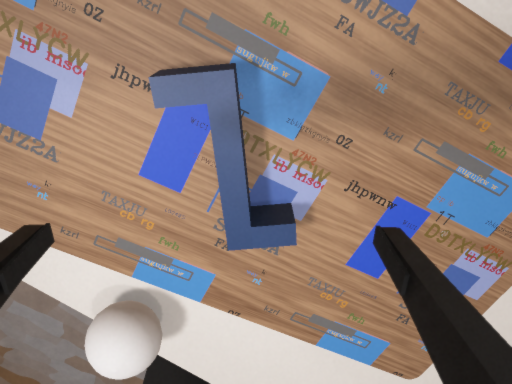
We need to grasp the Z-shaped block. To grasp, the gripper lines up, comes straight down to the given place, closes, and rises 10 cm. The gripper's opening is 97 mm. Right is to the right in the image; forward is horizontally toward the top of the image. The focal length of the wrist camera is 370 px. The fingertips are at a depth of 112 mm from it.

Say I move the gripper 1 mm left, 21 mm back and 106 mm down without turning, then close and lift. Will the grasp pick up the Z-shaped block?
Yes

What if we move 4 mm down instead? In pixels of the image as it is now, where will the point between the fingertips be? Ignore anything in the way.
(216, 225)

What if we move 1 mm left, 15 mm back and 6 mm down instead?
(216, 260)

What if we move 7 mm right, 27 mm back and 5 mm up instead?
(238, 311)

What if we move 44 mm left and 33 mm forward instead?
(42, 126)
